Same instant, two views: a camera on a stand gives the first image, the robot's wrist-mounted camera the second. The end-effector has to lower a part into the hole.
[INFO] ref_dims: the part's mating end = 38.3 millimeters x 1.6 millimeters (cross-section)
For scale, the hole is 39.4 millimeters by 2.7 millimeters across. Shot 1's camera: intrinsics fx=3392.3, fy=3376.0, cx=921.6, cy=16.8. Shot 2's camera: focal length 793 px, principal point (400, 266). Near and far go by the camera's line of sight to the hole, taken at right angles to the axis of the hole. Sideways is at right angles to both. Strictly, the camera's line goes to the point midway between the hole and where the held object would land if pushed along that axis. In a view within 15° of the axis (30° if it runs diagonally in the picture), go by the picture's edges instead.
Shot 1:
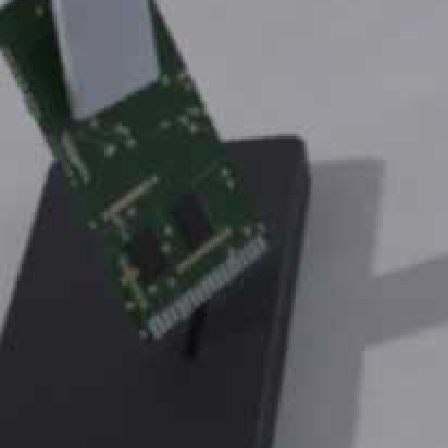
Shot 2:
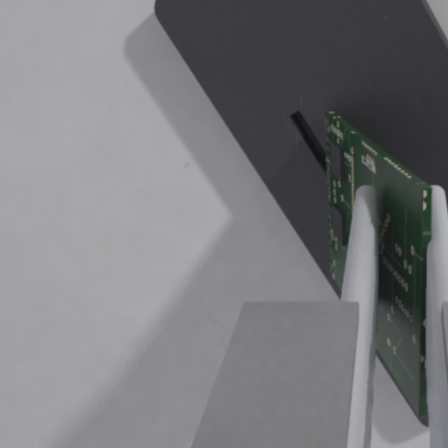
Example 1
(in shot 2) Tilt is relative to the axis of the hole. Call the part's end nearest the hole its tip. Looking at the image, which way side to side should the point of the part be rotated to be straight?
Right

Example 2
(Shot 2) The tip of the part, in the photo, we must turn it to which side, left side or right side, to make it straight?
right

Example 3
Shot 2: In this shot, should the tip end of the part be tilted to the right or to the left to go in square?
It should be tilted to the right.

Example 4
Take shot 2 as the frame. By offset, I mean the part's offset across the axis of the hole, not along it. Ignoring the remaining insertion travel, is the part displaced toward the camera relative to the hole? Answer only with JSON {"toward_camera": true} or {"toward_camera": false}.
{"toward_camera": false}

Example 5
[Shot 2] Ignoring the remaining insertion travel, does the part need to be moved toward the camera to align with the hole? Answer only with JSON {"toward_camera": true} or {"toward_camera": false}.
{"toward_camera": true}

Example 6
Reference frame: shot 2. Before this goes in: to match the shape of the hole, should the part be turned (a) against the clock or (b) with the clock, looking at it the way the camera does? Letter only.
a

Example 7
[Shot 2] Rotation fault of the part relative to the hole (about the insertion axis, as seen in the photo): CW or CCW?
CW

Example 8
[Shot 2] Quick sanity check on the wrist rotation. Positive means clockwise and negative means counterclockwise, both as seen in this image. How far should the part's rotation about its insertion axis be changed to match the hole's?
-31°

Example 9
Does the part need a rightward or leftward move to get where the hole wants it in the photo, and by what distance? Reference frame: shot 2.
Rightward, 1.1 mm

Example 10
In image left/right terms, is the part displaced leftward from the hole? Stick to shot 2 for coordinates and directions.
Yes

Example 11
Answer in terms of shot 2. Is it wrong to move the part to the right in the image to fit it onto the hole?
No
